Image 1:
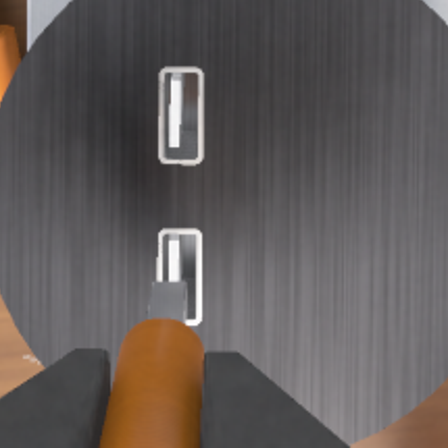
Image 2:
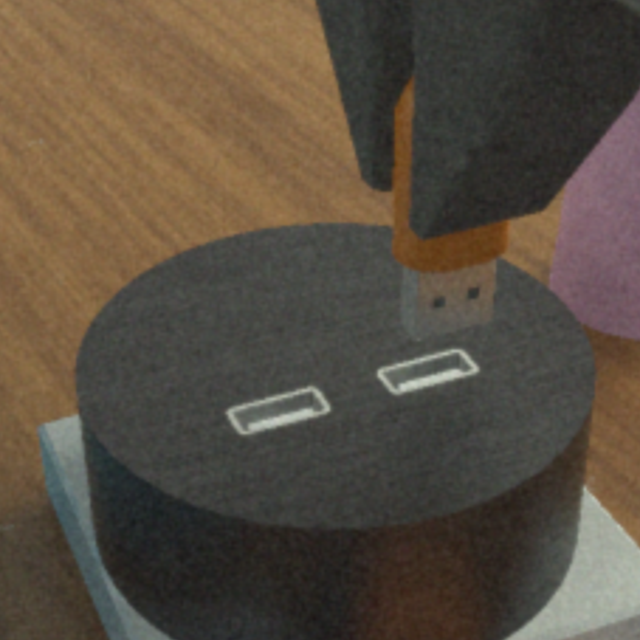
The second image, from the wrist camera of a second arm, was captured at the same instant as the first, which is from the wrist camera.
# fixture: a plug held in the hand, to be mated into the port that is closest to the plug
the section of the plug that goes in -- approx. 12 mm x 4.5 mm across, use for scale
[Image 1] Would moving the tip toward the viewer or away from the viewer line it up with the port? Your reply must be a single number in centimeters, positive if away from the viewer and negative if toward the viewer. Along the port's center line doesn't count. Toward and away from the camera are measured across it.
-0.2
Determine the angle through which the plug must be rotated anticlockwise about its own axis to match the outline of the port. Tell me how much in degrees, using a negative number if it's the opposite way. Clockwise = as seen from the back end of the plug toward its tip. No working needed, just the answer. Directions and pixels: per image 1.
0
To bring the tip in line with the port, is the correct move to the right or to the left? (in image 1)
Right
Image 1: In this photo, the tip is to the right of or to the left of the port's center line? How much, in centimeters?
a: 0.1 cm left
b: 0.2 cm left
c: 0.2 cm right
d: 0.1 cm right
a
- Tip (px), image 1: (169, 324)
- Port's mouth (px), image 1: (179, 276)
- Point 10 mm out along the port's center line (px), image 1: (175, 315)
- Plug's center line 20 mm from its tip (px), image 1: (156, 427)
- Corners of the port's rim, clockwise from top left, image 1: (162, 233), (197, 234), (196, 320), (162, 319)
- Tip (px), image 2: (446, 323)
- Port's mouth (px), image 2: (427, 371)
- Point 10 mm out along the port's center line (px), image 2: (429, 313)
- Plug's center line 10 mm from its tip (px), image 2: (449, 263)
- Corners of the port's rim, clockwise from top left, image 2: (380, 372), (458, 351), (474, 370), (395, 391)
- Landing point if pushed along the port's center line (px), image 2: (444, 371)
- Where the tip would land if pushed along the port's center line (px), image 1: (173, 292)
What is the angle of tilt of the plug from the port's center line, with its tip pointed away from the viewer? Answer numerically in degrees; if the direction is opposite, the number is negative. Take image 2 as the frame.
0
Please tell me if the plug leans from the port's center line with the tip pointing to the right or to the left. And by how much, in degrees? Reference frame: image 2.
0°
